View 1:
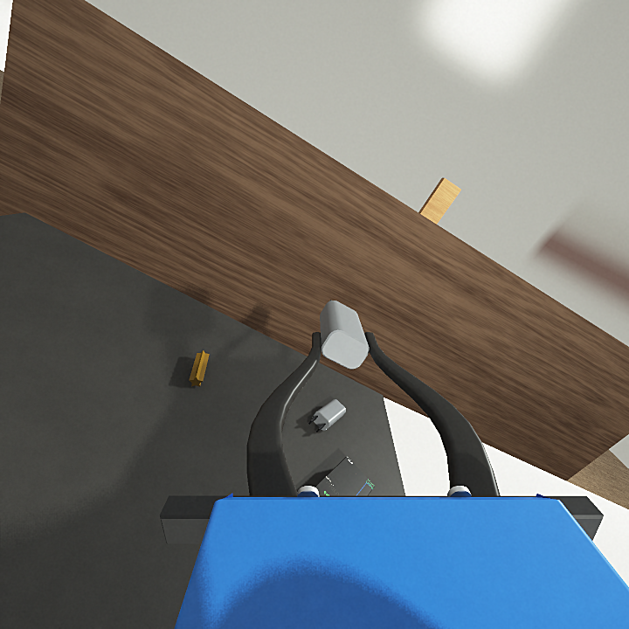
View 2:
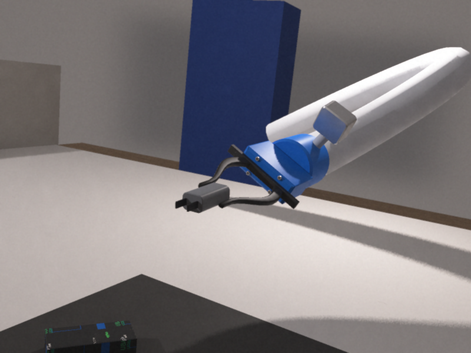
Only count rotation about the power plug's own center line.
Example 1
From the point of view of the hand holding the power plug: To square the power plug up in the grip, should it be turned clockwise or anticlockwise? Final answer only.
anticlockwise

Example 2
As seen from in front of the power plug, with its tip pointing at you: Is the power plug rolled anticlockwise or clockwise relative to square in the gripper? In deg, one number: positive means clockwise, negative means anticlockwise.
-29.5

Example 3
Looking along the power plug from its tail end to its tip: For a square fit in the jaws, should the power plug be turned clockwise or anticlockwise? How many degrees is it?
29.5° anticlockwise
